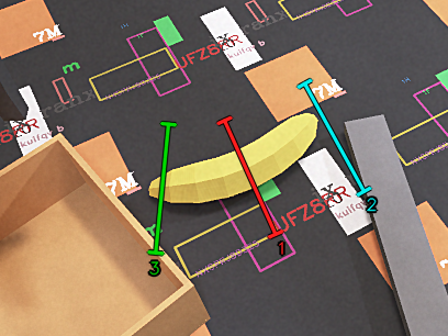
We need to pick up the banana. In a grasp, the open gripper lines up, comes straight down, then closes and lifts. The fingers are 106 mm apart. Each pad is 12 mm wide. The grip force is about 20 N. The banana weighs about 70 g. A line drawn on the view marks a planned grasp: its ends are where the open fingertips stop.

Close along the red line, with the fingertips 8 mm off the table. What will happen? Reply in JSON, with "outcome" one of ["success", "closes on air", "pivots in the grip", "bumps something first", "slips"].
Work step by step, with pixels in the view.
Open fingertips: (224, 120) and (275, 234)
Way in: clear.
The fingers overlap it by 21 mm from their tips.
Width at the pads: 33 mm
Once gripped, the pads press on it about 5° from head-on.
Weight: about 70 g
Center of mass: (243, 164), 5 mm horizontally from the middle of where it's gripped
The pads can hold that.
Answer: {"outcome": "success"}
